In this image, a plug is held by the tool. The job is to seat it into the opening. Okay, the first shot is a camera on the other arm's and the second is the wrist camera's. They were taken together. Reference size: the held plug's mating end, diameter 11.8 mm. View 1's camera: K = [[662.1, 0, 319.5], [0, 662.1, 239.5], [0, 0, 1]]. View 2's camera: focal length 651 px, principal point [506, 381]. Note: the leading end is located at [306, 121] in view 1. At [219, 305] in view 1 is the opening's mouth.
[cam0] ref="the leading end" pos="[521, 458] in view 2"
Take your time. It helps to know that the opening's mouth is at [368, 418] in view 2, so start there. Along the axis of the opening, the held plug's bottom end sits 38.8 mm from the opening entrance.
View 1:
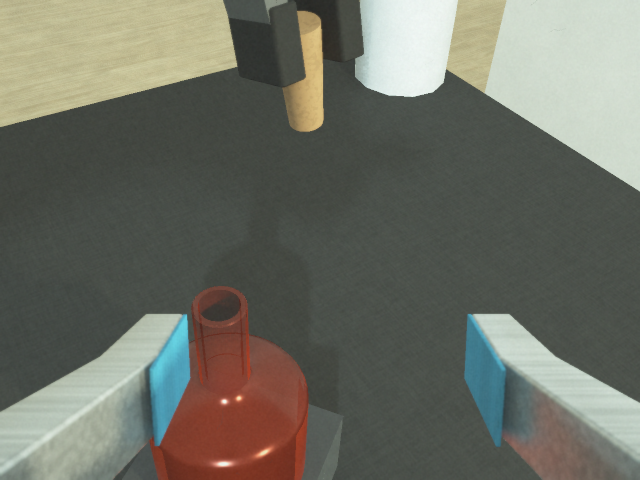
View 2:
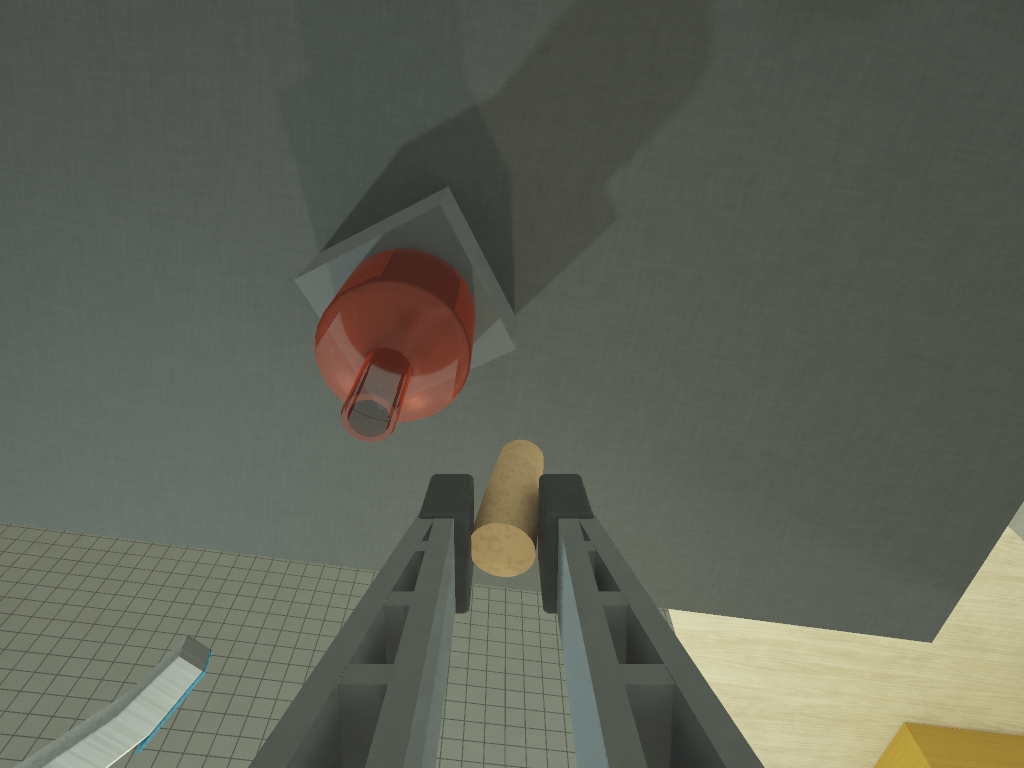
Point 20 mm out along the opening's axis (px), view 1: [215, 254]
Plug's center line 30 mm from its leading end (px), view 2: [502, 546]
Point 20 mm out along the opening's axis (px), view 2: [354, 457]
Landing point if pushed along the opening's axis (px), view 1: [302, 222]
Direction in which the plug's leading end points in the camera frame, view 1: [0.06, 0.68, 0.73]
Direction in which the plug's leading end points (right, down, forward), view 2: [0.14, -0.43, 0.89]
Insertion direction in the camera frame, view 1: [-0.05, 0.74, 0.67]

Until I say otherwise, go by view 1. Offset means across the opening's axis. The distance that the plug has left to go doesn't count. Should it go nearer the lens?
Yes
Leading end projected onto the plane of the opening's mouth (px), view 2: [518, 381]

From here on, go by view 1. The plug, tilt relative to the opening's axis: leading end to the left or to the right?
Right

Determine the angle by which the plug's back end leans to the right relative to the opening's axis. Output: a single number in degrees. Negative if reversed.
-7
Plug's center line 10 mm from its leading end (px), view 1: [303, 92]
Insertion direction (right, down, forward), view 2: [0.00, -0.45, 0.89]

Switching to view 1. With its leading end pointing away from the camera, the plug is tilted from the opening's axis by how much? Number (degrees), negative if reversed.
+5

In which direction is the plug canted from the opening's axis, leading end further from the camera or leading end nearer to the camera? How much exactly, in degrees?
Further, 5°
